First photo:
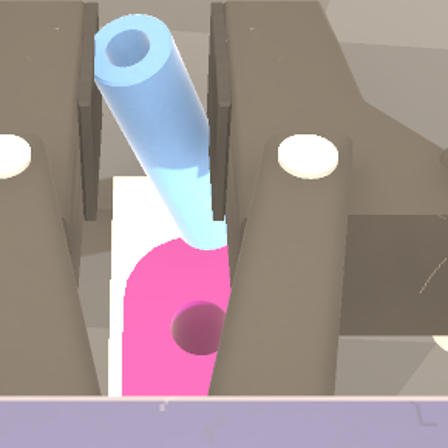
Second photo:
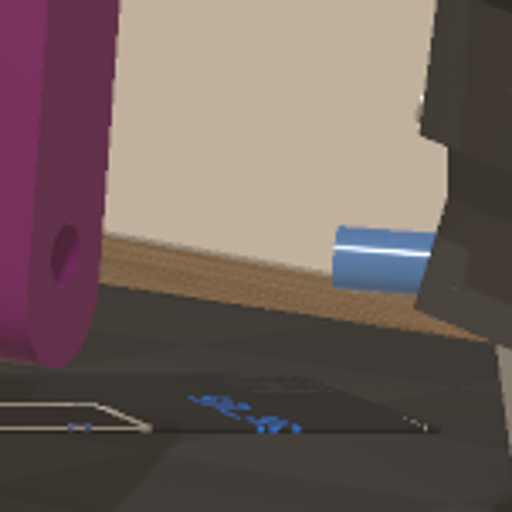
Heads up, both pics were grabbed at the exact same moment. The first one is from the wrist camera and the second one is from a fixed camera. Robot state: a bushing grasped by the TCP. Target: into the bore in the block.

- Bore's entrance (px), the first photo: (200, 327)
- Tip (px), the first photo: (211, 217)
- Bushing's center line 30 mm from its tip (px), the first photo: (133, 59)
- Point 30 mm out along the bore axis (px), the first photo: (209, 221)
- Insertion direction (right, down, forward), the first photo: [0.00, 0.58, 0.82]
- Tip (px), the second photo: (336, 257)
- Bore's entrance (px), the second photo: (65, 255)
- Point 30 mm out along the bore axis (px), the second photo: (275, 282)
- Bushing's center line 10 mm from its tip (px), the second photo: (414, 263)
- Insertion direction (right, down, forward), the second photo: [-0.89, -0.16, 0.42]
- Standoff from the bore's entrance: 3.8 cm
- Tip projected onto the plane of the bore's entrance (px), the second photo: (68, 223)
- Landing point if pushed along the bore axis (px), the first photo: (199, 354)
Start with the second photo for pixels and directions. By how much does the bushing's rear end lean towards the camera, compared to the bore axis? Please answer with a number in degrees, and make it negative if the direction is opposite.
-16
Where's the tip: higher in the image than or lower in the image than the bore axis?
Higher
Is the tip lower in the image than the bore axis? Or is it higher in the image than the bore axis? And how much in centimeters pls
Higher, 0.4 cm
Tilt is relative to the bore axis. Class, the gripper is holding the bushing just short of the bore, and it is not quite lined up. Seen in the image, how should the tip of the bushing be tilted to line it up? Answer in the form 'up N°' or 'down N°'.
up 3°
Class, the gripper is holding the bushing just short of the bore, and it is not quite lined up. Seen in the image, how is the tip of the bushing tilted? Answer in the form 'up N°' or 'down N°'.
down 3°
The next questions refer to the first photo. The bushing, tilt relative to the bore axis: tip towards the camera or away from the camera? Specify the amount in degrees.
Away, 2 deg
